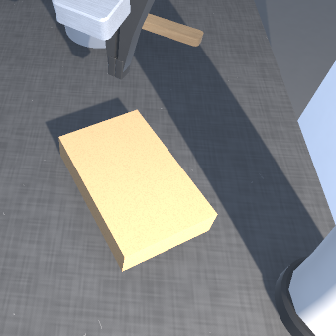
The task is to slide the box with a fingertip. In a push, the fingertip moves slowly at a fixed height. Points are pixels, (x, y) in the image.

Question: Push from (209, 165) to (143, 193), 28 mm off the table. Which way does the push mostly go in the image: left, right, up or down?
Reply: left

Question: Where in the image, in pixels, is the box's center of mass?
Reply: (130, 181)

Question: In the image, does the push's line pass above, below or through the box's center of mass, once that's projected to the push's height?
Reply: Below it

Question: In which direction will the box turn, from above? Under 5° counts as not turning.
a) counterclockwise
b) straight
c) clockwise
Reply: c
